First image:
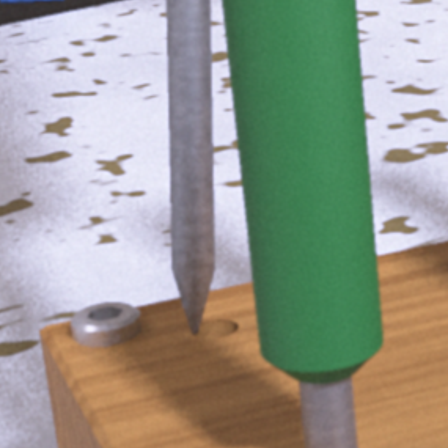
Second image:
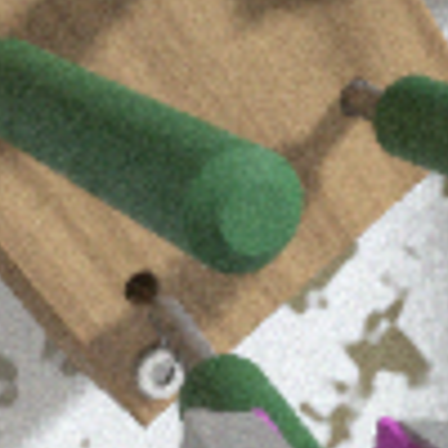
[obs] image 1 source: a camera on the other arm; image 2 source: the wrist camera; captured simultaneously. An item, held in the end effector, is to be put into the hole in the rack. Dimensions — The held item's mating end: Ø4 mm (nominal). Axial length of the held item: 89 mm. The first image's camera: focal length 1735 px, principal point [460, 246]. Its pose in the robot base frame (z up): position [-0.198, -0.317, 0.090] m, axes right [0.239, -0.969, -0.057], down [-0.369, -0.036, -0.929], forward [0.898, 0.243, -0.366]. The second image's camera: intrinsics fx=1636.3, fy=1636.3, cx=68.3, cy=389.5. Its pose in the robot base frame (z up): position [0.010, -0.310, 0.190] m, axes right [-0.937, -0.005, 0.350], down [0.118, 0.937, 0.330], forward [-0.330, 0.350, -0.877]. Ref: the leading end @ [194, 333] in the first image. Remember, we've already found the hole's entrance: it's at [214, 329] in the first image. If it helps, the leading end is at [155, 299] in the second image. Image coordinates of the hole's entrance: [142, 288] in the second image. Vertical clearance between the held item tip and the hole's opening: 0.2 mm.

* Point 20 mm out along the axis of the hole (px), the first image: [190, 125]
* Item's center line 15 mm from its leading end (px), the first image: [191, 173]
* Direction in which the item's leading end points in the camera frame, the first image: [-0.01, 0.99, 0.17]
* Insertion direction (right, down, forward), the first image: [0.06, 0.93, 0.37]
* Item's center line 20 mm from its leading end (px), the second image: [192, 353]
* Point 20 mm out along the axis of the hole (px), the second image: [217, 341]
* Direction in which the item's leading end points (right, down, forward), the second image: [-0.14, -0.34, 0.93]
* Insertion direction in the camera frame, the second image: [-0.35, -0.33, 0.88]
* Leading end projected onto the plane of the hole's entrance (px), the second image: [154, 298]
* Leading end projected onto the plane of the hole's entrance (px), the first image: [195, 335]
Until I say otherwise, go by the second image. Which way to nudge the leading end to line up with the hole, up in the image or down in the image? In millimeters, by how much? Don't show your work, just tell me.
1.4 mm up
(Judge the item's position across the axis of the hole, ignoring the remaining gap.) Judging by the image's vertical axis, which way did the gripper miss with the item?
Down
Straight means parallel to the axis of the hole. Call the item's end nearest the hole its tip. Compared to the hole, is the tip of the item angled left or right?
Right.
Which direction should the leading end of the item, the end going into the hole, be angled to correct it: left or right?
left
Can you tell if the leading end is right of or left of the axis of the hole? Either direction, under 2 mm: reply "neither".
neither
